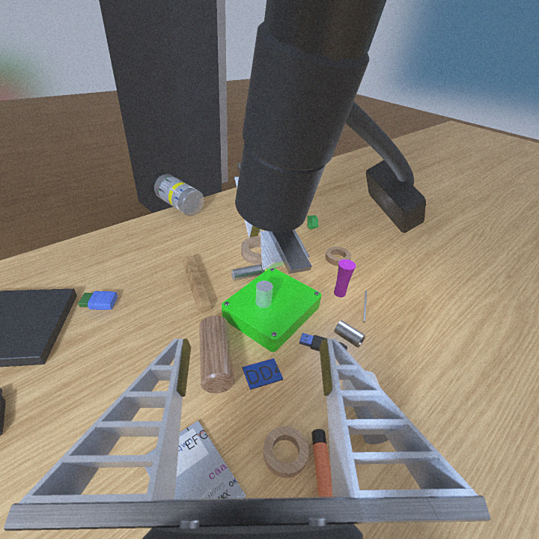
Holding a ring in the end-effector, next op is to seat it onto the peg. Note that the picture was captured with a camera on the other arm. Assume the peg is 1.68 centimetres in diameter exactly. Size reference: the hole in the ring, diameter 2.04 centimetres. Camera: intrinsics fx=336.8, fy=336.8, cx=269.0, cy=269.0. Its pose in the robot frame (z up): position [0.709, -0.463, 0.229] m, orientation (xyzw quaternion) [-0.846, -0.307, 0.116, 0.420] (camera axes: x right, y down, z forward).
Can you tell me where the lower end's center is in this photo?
(258, 253)
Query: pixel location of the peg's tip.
(264, 286)
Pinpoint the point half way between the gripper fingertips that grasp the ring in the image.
(259, 251)
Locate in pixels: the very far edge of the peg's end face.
(264, 280)
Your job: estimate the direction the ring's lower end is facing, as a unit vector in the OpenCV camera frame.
[-0.08, 0.75, 0.65]
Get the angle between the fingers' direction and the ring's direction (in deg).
11°
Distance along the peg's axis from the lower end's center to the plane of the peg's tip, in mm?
36.4 mm
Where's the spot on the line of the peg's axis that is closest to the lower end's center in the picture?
(266, 257)
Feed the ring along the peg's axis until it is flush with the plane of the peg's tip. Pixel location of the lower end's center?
(257, 282)
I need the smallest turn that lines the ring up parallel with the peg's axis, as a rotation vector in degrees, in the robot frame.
[-1, -2, 0]
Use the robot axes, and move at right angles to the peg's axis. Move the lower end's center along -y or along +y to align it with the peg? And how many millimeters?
+y, 0.5 mm
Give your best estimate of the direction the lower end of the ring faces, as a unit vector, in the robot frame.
[-0.04, 0.02, -1.00]
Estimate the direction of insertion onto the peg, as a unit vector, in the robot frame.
[0.00, 0.00, -1.00]
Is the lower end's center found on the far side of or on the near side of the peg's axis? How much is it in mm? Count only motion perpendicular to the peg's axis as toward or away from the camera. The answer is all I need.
far side, 5.3 mm
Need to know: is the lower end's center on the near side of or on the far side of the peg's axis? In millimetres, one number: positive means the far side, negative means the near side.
+5.3
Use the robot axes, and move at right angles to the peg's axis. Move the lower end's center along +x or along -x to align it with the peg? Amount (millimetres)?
+x, 9.6 mm
